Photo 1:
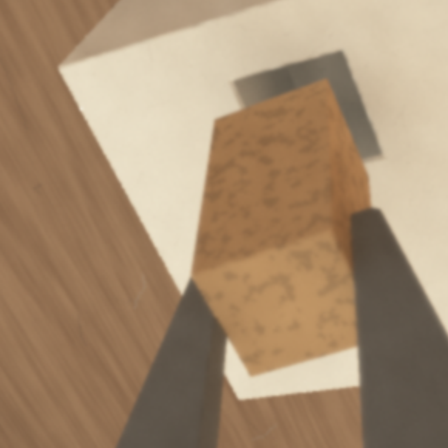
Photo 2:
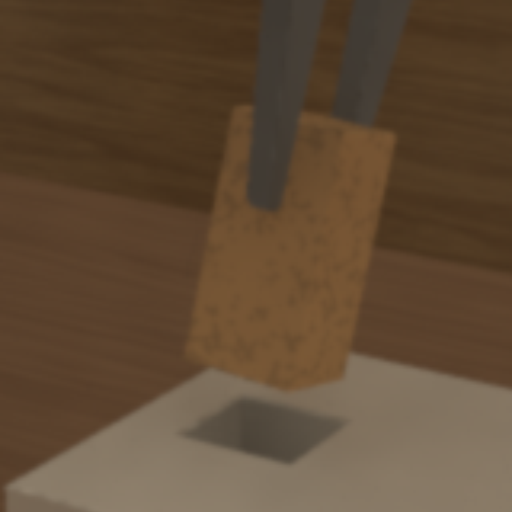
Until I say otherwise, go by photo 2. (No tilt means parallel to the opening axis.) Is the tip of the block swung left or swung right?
It's swung left.

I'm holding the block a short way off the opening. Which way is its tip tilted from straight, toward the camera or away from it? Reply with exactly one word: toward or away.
toward

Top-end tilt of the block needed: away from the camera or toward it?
The top end needs tilting 9° toward the camera.
